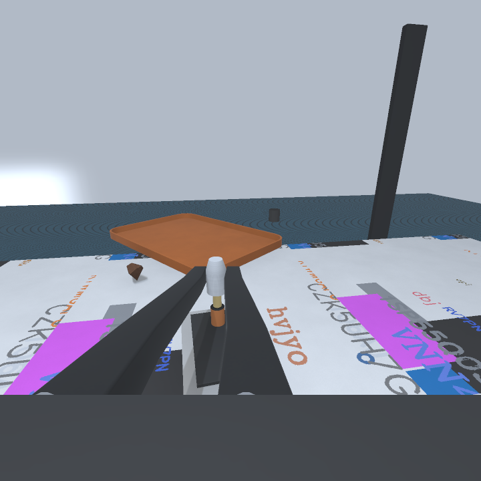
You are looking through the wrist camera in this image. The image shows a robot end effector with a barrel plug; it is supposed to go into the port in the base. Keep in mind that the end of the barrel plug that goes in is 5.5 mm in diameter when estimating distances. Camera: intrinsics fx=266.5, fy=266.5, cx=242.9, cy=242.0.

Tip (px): (217, 306)
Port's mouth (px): (217, 306)
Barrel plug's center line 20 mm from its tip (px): (216, 278)
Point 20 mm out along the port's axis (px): (216, 278)
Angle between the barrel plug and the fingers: 80°
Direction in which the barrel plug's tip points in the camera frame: [0.00, 0.94, 0.33]
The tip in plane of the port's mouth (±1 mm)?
Yes
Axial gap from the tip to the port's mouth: 0.2 mm
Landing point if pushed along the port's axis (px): (217, 306)
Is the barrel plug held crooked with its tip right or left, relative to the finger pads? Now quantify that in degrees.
0°
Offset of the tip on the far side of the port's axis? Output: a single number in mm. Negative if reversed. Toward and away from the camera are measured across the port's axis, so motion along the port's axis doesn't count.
0.0
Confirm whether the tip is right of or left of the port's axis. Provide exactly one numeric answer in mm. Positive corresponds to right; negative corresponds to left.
0.0
